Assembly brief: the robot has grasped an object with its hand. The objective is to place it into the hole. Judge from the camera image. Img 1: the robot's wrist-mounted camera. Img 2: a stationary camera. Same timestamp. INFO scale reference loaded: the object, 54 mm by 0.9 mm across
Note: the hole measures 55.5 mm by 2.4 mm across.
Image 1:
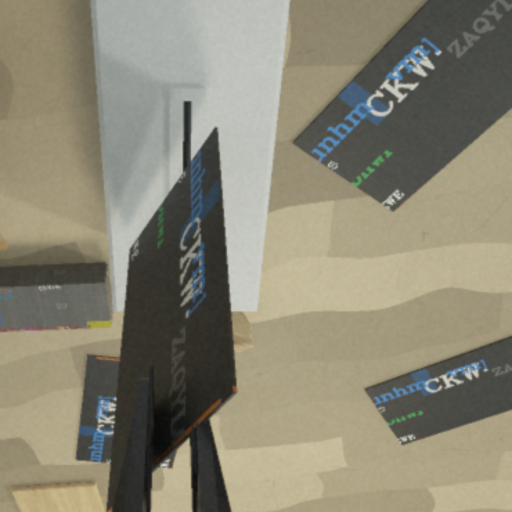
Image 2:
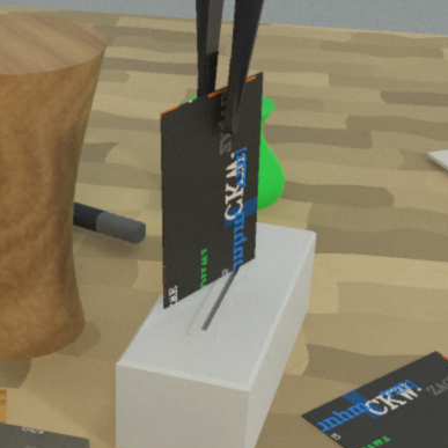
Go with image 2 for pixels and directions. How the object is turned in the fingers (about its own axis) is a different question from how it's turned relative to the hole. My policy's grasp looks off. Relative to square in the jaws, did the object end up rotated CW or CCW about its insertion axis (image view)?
CW
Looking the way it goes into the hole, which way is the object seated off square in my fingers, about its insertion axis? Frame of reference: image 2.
Clockwise
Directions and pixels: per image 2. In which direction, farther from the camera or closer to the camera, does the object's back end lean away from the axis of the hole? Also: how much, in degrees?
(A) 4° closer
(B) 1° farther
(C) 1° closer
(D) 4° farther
A
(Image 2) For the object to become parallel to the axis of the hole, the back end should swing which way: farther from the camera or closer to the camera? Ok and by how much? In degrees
Farther, 4°
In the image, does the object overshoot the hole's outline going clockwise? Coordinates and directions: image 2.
Yes.
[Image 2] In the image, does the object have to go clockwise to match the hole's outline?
No.
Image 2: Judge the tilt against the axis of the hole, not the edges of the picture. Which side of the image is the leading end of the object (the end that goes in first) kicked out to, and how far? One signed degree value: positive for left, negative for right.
-2°
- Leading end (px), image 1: (170, 192)
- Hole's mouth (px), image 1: (186, 182)
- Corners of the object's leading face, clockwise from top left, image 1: (212, 129), (215, 131), (133, 246), (131, 245)
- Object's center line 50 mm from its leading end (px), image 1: (167, 321)
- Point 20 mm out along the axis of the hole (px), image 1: (187, 221)
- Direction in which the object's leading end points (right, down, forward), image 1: [0.01, -0.65, 0.76]
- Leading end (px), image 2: (210, 282)
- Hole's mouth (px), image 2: (221, 296)
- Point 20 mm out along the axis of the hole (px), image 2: (224, 254)
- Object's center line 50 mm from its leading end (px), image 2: (212, 177)
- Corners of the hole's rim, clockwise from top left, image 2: (235, 265), (240, 266), (206, 330), (200, 329)
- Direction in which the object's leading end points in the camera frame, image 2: [0.00, 0.83, 0.56]
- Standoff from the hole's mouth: 0.006 m
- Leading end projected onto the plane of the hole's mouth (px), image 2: (210, 294)
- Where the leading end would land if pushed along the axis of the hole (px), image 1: (170, 182)
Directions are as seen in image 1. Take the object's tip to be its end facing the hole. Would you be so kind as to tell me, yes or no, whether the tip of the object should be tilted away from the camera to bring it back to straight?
Yes
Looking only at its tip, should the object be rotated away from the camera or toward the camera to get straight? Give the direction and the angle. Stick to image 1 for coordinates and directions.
Away from the camera, 4°
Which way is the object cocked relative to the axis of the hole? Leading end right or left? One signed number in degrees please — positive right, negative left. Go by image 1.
1
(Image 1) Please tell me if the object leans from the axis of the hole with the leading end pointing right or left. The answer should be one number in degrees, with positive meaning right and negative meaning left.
1
